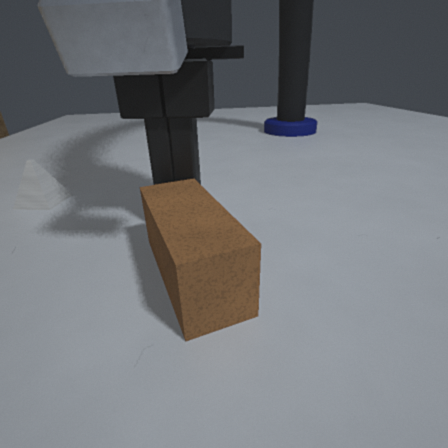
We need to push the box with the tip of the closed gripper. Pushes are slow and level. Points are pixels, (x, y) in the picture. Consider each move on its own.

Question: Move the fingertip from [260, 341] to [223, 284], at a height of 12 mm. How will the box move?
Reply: It slides along with almost no turn.

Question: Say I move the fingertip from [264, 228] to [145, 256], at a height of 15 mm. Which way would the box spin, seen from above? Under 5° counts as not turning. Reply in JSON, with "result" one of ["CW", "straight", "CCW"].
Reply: {"result": "CCW"}

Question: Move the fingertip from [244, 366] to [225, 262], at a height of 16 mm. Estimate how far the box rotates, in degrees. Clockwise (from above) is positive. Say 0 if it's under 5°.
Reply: -7

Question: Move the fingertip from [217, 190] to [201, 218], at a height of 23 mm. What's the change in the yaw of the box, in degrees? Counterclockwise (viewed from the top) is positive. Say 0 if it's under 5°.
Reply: 10

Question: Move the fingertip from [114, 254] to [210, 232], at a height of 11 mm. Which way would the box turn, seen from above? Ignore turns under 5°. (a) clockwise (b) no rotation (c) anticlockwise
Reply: a

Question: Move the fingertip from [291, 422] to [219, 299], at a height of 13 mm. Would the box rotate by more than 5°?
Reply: No.

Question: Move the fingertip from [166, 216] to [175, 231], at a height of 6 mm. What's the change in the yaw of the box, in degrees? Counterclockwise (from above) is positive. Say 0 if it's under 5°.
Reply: 0
